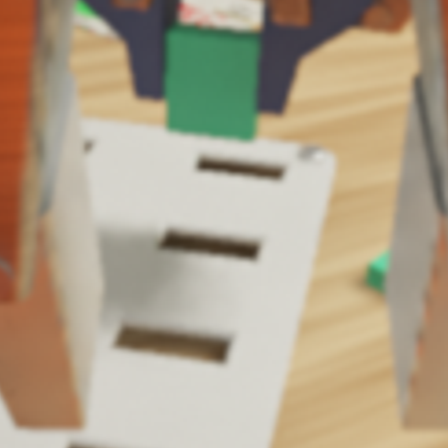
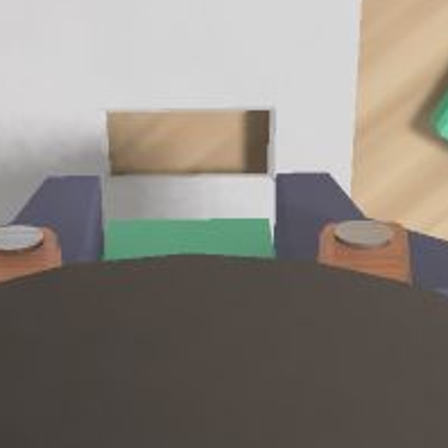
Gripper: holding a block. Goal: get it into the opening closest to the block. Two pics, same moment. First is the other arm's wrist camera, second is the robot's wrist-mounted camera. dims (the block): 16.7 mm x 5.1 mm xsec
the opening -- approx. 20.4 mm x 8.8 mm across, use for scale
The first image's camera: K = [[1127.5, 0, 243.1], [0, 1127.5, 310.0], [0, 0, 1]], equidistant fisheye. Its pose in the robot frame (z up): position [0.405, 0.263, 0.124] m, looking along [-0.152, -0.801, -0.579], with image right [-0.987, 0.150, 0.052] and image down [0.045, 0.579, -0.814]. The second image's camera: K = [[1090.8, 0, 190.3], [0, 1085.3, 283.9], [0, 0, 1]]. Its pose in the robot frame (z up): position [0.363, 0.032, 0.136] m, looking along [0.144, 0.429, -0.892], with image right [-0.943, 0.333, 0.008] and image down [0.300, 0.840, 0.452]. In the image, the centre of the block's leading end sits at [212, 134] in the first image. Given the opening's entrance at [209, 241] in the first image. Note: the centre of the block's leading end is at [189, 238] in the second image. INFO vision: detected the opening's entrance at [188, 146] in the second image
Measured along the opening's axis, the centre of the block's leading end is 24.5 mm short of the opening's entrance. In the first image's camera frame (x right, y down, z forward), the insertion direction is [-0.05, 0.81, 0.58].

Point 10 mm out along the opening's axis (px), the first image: [211, 198]
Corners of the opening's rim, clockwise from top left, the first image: [164, 224], [263, 237], [256, 260], [154, 246]
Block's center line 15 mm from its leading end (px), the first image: [215, 59]
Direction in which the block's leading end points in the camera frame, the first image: [-0.05, 0.81, 0.58]
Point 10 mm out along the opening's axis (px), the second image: [189, 175]
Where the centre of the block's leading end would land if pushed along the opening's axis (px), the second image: [187, 158]
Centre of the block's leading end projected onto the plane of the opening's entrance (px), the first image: [207, 245]
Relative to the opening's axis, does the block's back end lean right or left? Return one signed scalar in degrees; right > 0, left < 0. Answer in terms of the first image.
0
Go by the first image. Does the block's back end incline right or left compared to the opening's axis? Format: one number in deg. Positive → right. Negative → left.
0
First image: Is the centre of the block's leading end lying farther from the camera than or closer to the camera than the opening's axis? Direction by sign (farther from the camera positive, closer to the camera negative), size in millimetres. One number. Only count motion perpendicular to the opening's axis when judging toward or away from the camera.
-1.5
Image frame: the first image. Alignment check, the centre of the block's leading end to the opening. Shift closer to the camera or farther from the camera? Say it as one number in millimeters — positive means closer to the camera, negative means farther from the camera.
-1.5
